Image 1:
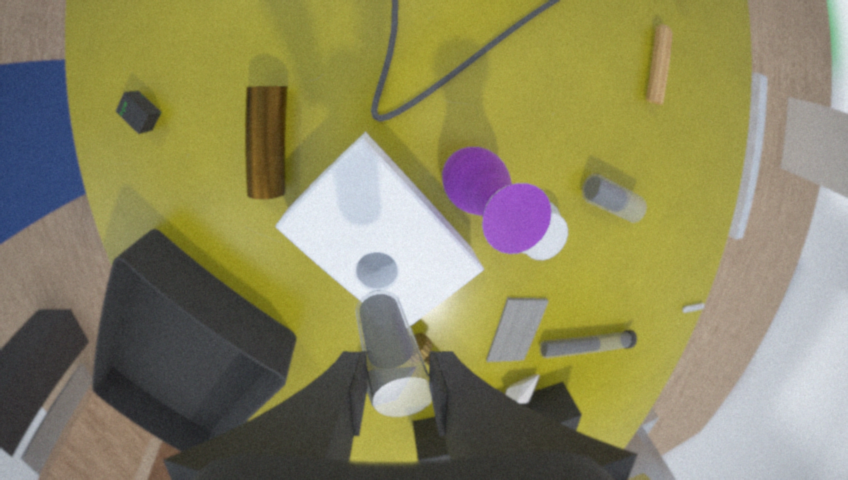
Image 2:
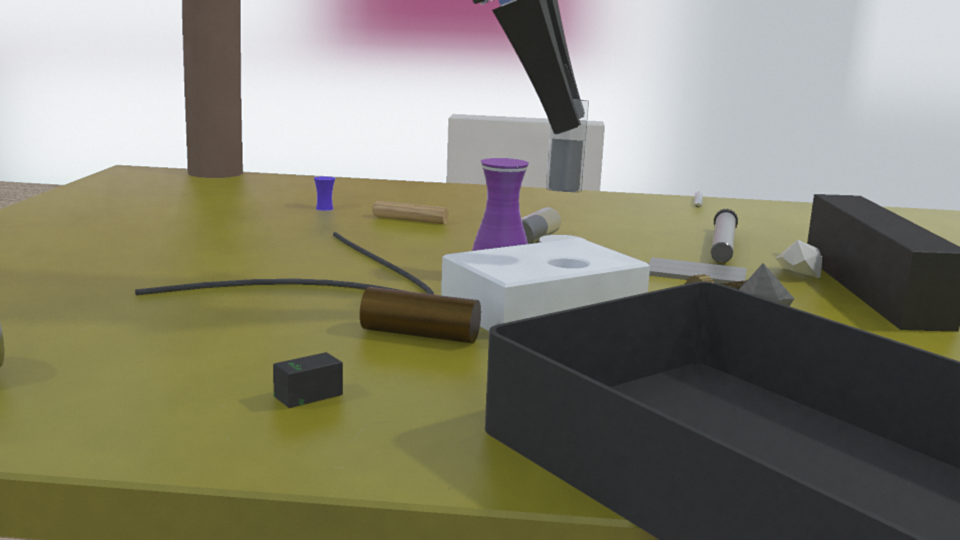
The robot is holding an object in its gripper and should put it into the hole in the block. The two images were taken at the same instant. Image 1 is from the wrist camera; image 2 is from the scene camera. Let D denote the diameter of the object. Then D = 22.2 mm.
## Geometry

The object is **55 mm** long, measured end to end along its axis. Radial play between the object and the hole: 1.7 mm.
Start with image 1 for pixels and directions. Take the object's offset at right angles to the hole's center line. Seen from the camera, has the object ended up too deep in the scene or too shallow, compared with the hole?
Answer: Too shallow
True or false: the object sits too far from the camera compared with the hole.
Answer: False
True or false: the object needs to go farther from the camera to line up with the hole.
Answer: True
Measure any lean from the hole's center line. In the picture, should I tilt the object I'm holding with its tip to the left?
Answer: No
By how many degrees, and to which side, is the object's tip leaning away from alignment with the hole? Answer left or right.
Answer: 8 degrees, left
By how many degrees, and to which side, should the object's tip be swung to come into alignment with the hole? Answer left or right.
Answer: 8 degrees, right
